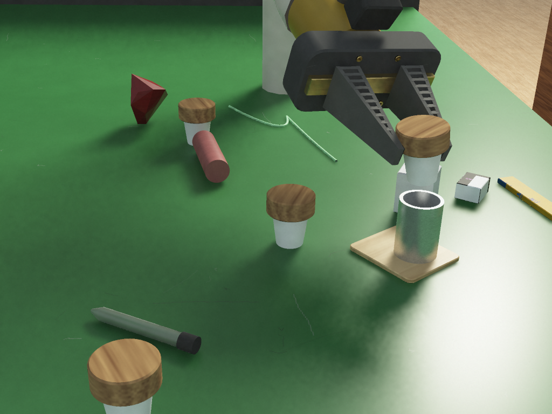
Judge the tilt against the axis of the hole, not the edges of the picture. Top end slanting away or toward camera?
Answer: toward
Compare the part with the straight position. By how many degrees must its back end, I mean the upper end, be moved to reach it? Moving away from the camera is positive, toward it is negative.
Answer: +7°
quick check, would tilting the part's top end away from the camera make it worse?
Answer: no
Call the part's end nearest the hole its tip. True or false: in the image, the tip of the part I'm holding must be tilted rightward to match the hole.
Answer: False
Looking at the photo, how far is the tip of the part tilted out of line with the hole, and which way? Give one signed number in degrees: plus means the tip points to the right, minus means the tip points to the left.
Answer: 5°
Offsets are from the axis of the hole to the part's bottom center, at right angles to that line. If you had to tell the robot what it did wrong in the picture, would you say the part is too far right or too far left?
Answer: I'd say it's too far left.
